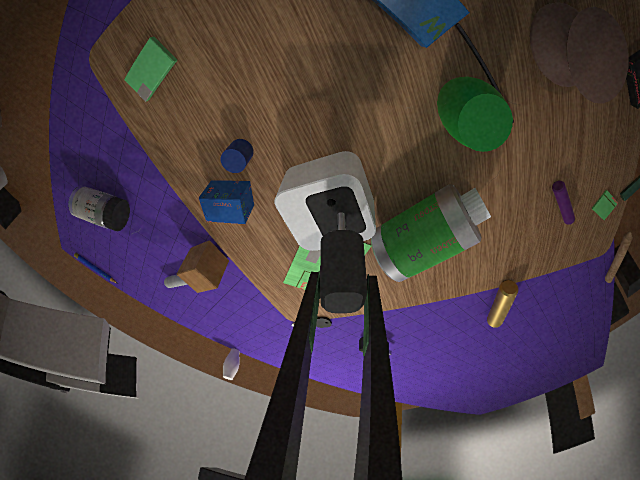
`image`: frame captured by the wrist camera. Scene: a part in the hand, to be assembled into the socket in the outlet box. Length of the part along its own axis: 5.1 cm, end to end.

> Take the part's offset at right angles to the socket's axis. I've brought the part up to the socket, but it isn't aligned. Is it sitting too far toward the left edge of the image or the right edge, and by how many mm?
The right edge, 3.0 mm

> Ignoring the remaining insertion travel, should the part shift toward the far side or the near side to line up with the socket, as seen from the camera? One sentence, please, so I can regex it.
It should shift toward the near side.

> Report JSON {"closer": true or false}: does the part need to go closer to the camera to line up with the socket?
{"closer": true}

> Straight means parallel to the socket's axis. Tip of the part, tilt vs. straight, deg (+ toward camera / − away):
11°

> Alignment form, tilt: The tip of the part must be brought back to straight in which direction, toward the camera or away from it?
The tip must be brought back 11° away from the camera.

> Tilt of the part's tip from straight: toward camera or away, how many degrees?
Toward, 11°

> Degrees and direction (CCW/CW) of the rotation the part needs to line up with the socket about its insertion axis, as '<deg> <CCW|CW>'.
20 CCW

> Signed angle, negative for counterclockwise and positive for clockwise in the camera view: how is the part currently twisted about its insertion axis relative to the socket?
20°

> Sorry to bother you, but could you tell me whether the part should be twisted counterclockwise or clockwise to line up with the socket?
Counterclockwise

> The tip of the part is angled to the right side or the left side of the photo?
It is angled to the left side.

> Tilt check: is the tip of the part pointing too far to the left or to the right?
left
